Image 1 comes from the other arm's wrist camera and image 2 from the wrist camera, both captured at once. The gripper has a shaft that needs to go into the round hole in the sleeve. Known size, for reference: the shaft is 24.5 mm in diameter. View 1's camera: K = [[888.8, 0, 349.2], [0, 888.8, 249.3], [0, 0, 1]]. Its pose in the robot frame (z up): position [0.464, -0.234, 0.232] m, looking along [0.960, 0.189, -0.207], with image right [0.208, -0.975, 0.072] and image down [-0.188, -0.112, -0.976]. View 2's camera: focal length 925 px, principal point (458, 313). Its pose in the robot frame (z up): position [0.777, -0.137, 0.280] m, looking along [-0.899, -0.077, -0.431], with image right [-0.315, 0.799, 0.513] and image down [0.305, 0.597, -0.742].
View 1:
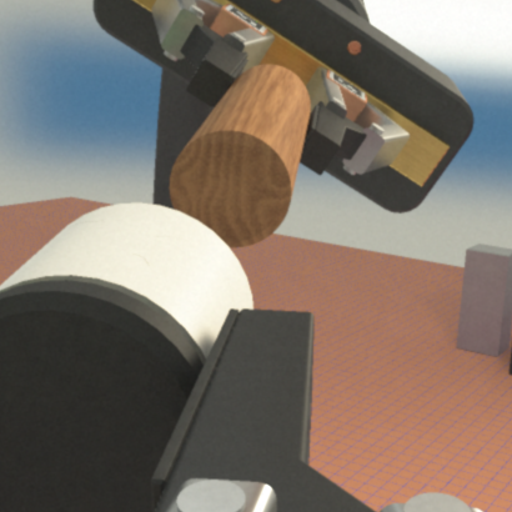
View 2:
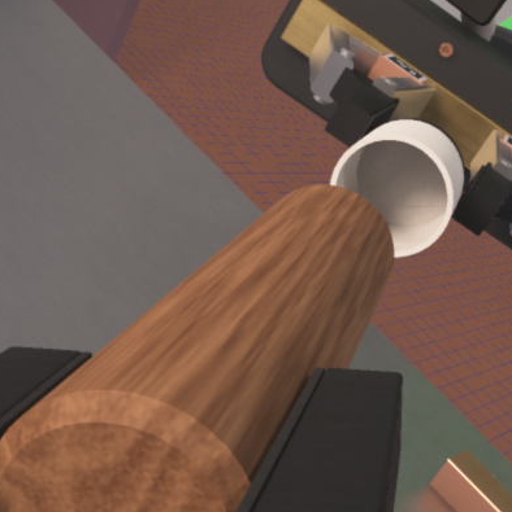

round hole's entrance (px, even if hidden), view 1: (143, 309)
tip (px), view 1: (229, 193)
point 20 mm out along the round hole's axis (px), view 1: (175, 260)
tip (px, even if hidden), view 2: (328, 249)
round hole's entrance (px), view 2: (391, 196)
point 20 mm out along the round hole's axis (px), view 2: (376, 215)
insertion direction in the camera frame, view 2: [0.10, -0.32, 0.94]
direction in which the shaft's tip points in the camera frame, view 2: [0.06, -0.32, 0.94]
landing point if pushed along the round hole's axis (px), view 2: (384, 187)
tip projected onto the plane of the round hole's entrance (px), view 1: (162, 303)
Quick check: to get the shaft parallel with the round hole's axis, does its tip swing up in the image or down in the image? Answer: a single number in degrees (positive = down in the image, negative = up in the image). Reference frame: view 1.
-1
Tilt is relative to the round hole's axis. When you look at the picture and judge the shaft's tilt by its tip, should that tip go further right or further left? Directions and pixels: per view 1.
The tip should go further left.
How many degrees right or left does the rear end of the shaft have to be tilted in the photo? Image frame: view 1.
2° right.
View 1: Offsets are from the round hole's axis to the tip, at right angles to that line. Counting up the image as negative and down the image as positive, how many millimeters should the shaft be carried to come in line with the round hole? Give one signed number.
+1 mm
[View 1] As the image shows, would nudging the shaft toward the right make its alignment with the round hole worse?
Yes
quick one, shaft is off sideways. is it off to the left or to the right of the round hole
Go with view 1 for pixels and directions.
to the right
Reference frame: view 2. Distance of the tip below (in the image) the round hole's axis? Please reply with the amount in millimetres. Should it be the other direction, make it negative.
-2
